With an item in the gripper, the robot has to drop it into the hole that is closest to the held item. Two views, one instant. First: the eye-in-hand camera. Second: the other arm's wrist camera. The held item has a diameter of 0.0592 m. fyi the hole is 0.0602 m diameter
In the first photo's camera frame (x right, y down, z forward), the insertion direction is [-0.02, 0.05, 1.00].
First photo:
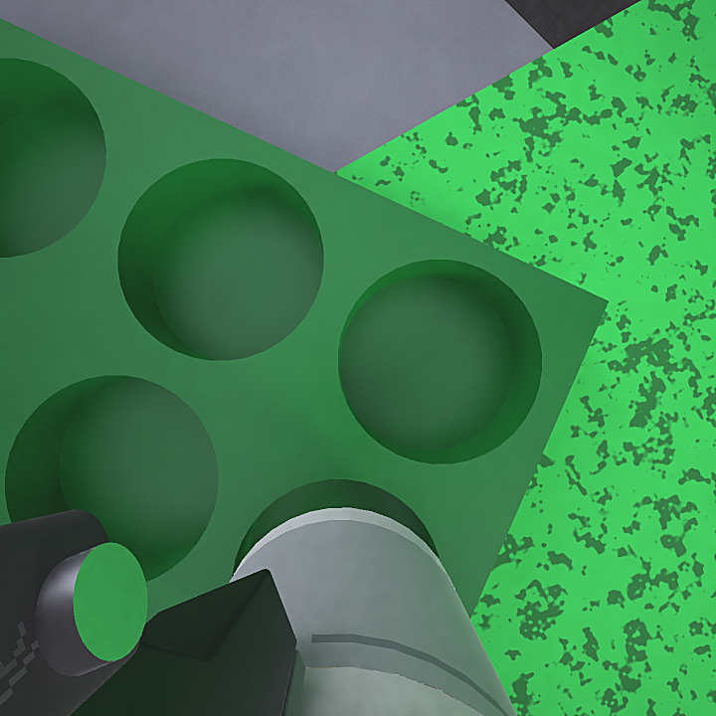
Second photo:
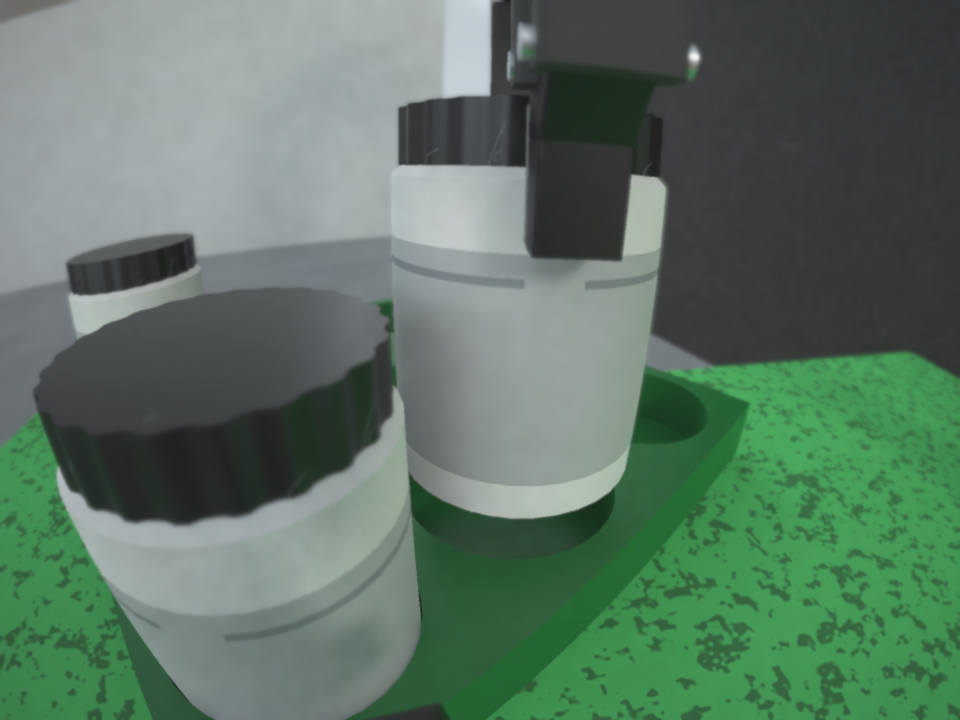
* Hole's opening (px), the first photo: (337, 586)
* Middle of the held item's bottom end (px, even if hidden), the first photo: (340, 624)
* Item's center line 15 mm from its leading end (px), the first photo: (339, 668)
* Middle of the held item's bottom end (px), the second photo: (514, 449)
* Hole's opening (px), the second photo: (509, 482)
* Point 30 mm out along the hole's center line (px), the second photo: (515, 388)
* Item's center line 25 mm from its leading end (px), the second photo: (519, 362)
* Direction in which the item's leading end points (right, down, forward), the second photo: [-0.02, 0.92, 0.39]
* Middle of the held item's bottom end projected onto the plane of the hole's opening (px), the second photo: (511, 489)
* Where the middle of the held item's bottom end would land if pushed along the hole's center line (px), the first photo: (342, 595)
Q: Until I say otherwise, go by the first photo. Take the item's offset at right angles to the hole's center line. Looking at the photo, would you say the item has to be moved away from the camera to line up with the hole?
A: No
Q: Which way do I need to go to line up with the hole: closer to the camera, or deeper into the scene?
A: Closer to the camera.
